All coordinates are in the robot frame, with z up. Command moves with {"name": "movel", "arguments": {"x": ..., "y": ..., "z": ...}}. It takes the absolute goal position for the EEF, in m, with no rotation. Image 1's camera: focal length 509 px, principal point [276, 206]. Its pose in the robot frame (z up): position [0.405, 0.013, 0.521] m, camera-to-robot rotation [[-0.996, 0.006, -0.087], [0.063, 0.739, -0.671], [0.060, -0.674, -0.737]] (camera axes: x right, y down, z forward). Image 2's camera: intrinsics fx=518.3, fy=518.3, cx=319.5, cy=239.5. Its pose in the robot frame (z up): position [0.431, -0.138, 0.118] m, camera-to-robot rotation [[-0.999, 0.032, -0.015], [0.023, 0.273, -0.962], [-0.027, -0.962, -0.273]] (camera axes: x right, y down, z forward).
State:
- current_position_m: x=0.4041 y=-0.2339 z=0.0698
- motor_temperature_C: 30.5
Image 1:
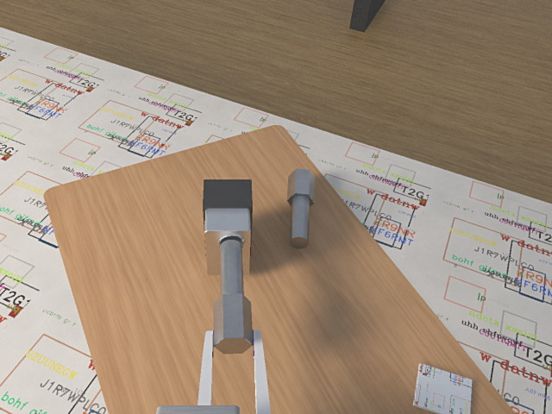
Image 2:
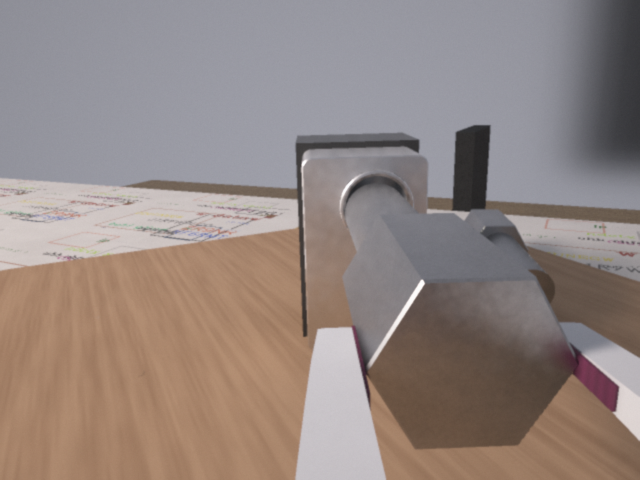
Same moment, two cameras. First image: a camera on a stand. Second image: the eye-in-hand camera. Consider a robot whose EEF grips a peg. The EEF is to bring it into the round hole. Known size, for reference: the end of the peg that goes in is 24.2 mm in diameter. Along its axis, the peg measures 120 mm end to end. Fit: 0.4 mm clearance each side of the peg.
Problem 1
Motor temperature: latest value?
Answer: 30.5 C
